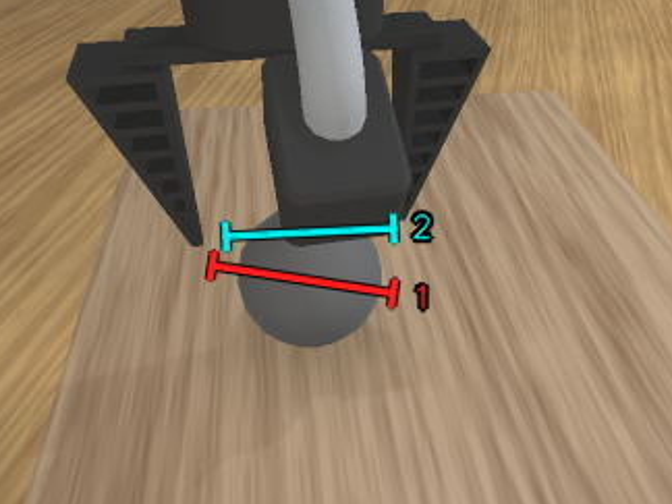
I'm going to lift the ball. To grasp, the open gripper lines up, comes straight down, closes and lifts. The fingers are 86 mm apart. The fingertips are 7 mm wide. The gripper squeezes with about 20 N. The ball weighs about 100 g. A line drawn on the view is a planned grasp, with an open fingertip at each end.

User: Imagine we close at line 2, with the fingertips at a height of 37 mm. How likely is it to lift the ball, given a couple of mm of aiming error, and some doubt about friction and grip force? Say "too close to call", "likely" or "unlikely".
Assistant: unlikely
